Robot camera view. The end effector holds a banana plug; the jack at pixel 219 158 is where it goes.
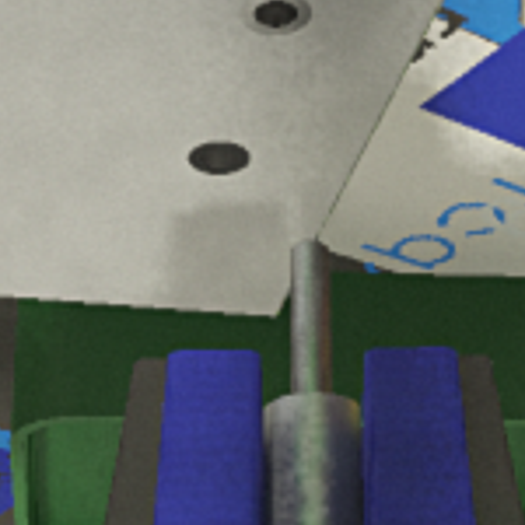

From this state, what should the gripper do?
Move the banana plug 9.2 mm left and 6.9 mm away from the camera. Then slide it straight in.
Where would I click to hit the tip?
(309, 246)
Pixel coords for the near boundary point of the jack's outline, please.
(218, 147)
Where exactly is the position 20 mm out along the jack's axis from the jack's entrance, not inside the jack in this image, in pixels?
(222, 322)
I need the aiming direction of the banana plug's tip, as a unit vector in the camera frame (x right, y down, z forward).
[-0.02, -0.85, 0.52]
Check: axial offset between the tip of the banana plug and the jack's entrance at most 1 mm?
No
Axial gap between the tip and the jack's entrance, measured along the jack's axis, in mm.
15.2 mm
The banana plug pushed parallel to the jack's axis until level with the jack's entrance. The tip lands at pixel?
(303, 120)
